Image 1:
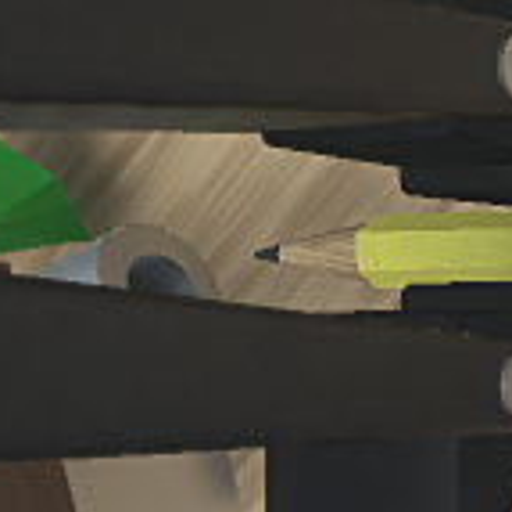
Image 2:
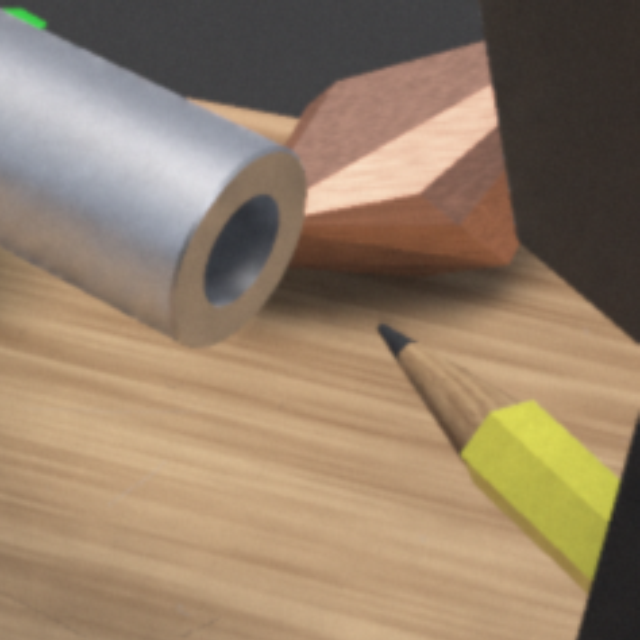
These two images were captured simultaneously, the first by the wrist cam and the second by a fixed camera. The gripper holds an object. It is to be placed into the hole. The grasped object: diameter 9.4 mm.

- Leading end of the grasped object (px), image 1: (256, 254)
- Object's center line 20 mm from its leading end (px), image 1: (379, 252)
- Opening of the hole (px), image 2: (241, 250)

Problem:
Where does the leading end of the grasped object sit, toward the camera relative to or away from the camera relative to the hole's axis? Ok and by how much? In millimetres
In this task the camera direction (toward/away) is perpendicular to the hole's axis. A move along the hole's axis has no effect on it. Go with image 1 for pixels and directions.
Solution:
0.3 mm toward

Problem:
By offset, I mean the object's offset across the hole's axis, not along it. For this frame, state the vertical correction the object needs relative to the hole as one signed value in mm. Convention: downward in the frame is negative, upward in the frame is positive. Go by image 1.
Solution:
+0.8 mm
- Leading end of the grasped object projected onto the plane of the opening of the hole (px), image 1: (165, 299)
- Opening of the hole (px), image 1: (164, 293)
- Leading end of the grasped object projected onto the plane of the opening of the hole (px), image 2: (236, 253)
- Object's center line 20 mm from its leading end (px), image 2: (504, 443)
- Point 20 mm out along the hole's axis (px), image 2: (407, 335)
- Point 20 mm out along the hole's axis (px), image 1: (269, 242)

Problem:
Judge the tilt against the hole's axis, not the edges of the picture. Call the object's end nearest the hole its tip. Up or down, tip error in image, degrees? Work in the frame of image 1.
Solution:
Up 19°

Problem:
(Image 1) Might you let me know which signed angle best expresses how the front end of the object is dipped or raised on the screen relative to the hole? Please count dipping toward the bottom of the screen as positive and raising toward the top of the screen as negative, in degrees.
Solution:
-19°
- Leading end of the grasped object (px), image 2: (380, 327)

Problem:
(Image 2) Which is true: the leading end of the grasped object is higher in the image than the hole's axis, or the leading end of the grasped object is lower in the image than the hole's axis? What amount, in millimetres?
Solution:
0.5 mm lower

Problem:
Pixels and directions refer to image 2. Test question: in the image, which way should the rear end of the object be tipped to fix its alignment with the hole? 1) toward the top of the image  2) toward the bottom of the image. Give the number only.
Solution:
1

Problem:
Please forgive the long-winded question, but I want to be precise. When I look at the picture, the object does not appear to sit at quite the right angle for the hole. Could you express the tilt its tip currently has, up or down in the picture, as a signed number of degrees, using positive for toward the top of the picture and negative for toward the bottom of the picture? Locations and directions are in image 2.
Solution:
+12°
